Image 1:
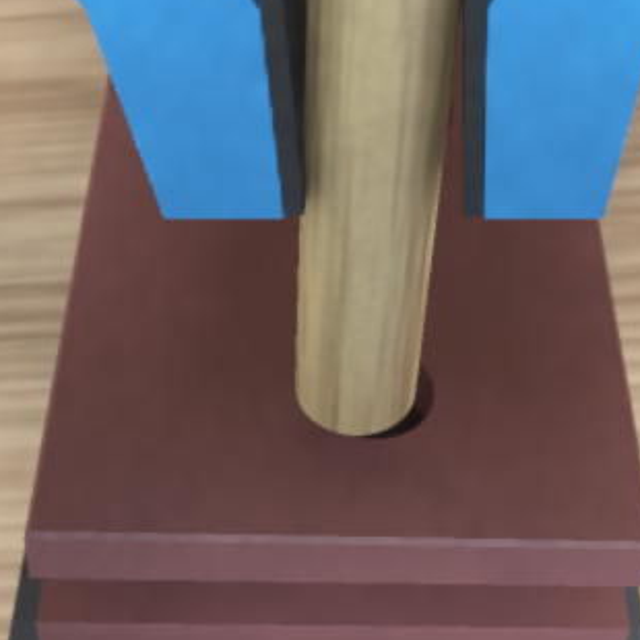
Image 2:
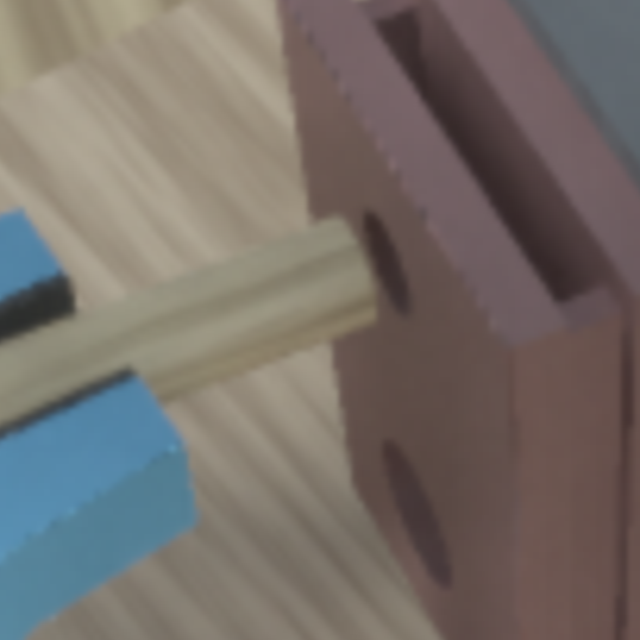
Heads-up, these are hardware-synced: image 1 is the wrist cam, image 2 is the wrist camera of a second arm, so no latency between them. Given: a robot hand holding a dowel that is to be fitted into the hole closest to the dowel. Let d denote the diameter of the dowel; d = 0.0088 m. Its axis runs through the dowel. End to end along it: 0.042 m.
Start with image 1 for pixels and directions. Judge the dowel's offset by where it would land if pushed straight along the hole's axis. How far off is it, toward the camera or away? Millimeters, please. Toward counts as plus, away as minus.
+2.8 mm
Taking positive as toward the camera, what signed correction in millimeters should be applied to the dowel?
-2.8 mm
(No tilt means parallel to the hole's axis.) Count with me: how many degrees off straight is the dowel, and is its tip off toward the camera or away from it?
2 degrees, away from the camera.
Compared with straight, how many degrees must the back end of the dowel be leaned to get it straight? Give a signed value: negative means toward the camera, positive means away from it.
+2°
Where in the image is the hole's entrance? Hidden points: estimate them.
(373, 390)
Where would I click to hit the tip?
(355, 386)
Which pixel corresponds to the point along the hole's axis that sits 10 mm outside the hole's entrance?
(383, 300)
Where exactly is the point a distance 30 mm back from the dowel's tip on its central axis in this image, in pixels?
(379, 72)
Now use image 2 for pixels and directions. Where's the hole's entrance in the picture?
(387, 264)
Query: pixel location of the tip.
(354, 269)
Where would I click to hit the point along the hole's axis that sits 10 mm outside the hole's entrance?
(280, 307)
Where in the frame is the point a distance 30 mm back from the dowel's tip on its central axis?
(18, 399)
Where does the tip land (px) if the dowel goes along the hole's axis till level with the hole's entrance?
(393, 254)
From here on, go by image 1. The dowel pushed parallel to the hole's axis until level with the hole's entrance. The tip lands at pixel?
(352, 417)
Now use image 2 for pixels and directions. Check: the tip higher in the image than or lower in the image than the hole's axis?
higher
